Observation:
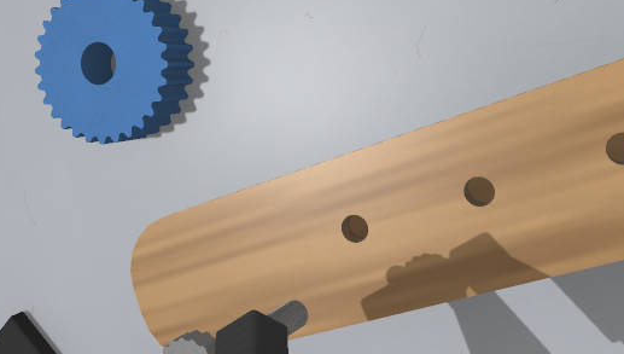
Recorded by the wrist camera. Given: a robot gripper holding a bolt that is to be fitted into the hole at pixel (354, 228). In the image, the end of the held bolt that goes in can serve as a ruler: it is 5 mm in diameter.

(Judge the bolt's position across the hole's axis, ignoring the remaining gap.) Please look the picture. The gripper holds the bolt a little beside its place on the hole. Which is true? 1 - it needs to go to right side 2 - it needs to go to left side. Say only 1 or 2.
1
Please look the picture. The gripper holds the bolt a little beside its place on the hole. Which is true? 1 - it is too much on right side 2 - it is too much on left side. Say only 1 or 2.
2
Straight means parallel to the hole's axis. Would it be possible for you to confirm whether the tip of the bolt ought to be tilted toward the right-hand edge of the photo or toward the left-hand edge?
It ought to be tilted toward the left-hand edge.
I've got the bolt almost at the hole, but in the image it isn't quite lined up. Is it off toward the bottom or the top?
bottom
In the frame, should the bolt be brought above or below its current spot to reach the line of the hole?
Above
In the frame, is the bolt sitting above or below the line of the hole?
Below
